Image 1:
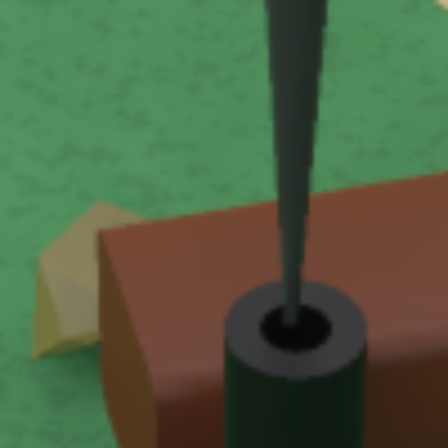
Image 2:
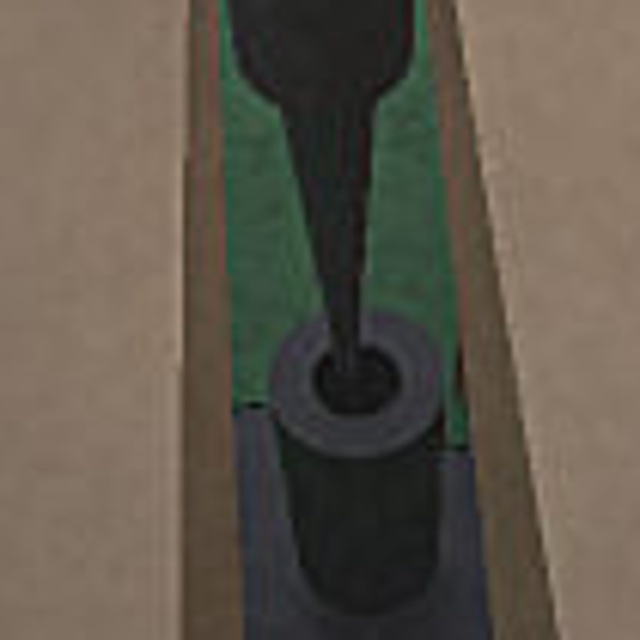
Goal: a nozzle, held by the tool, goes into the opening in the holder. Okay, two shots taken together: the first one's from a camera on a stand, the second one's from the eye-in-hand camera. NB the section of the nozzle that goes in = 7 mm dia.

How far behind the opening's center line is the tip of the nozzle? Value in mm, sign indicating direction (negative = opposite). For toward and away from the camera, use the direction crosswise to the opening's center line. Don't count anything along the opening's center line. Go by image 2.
0
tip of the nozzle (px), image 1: (291, 321)
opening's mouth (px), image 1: (295, 328)
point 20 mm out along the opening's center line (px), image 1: (298, 183)
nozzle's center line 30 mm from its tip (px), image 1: (294, 99)
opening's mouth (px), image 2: (356, 379)
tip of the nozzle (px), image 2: (347, 371)
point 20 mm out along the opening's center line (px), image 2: (350, 278)
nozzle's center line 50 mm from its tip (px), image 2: (324, 53)
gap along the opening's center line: 1 mm
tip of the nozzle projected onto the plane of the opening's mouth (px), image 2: (347, 378)
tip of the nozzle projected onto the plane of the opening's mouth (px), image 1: (291, 331)
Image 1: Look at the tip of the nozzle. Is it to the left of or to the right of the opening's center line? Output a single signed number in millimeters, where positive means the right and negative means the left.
0
